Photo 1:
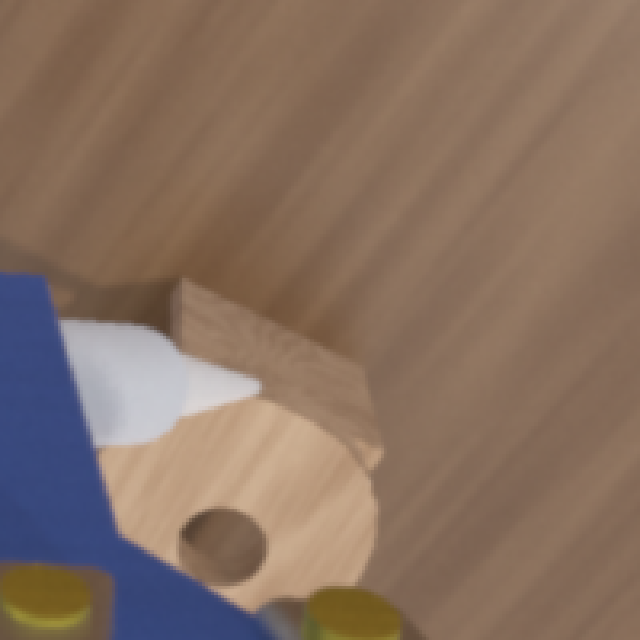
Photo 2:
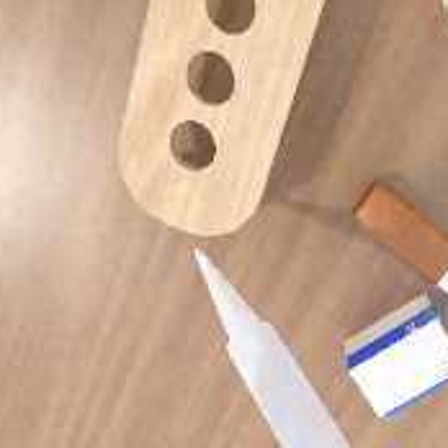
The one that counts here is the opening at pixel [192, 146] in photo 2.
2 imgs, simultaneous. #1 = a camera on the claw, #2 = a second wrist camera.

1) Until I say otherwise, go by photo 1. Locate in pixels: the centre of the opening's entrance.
(221, 547)
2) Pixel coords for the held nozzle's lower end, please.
(253, 386)
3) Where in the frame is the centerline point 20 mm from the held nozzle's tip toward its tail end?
(193, 385)
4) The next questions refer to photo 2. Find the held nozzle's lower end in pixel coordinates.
(198, 251)
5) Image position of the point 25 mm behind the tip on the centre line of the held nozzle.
(232, 309)
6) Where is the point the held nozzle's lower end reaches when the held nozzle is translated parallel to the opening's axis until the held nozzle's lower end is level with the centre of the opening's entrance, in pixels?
(200, 247)
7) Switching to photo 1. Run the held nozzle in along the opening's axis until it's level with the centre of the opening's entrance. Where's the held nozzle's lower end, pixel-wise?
(252, 372)
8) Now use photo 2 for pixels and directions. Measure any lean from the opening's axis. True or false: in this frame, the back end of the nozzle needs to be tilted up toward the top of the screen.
True
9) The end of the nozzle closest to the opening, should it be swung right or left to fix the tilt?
It should be swung right.
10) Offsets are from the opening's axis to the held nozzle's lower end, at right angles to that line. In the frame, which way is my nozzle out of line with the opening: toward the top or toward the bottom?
bottom
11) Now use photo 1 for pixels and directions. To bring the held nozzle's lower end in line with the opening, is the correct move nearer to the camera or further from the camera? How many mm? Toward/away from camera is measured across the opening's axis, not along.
23.1 mm further
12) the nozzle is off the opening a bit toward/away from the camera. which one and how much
toward, 23.1 mm
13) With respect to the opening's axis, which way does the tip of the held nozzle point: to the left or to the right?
Right
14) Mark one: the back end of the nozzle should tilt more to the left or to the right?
right
